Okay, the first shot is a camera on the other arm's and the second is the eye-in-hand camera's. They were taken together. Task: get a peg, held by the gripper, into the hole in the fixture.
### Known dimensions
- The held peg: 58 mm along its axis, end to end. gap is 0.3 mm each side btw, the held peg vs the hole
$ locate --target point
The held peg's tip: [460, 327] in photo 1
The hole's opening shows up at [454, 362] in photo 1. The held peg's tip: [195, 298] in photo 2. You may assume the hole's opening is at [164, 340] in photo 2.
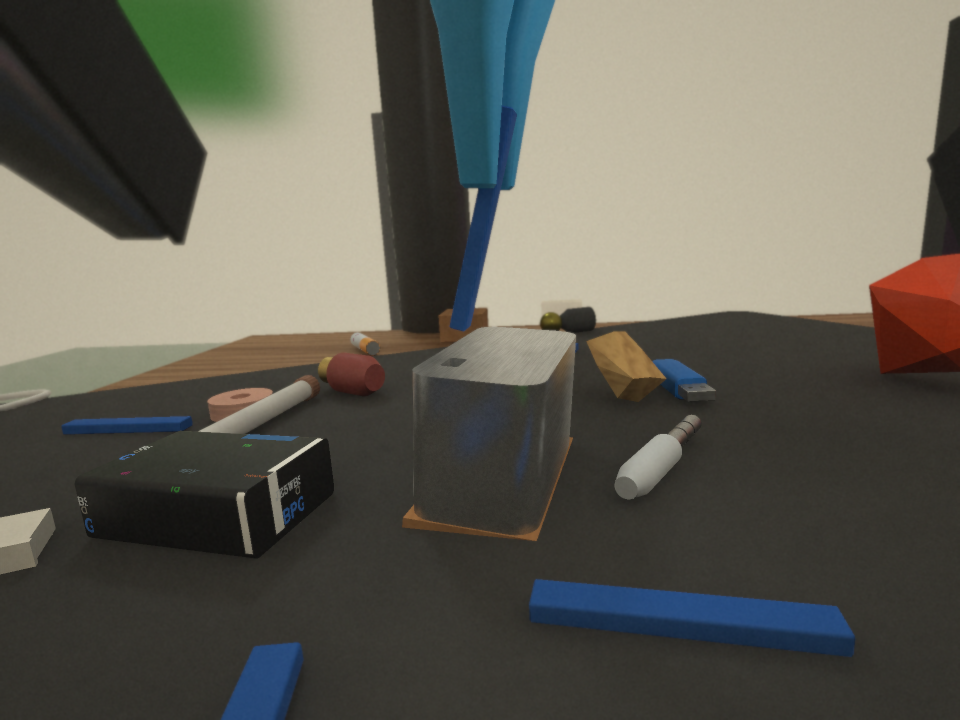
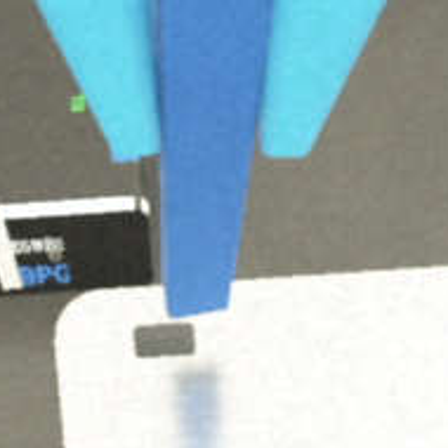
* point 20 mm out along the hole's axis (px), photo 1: [454, 290]
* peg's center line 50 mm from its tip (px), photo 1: [500, 141]
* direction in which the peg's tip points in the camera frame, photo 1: [-0.21, 0.93, 0.30]
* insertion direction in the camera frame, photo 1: [-0.02, 0.97, 0.26]
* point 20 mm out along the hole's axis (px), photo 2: [158, 245]
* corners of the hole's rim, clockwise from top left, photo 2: [131, 325], [194, 320], [197, 355], [134, 359]
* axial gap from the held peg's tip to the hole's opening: 9.2 mm
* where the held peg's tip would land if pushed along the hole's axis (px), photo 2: [196, 338]
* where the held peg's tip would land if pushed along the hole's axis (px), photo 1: [459, 358]
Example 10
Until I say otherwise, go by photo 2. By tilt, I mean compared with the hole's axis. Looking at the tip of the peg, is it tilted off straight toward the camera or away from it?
Away
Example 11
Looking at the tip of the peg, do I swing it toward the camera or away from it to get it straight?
Toward
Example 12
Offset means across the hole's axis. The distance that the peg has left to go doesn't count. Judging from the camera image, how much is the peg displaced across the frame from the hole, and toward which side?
4.8 mm toward the right
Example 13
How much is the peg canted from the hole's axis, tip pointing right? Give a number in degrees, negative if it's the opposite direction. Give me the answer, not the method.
-1
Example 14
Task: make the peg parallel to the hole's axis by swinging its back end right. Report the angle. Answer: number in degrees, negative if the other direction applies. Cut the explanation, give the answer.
-1
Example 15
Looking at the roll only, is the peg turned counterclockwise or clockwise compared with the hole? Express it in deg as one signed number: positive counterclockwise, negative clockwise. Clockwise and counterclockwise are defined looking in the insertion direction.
6
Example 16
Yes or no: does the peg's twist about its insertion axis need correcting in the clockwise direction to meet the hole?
Yes
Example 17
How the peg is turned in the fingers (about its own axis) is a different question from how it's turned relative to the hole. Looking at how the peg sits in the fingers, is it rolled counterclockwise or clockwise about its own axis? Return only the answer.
counterclockwise
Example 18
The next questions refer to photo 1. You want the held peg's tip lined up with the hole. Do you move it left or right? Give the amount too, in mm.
left, 1.6 mm
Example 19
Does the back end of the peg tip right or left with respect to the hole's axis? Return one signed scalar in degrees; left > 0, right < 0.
-11
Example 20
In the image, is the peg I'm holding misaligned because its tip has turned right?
No
